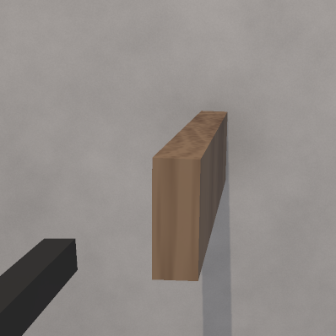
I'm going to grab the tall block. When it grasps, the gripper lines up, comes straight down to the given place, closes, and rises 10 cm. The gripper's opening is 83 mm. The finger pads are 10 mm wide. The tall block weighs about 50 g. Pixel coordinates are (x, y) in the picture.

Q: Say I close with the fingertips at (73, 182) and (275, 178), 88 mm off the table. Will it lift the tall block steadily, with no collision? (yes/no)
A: yes
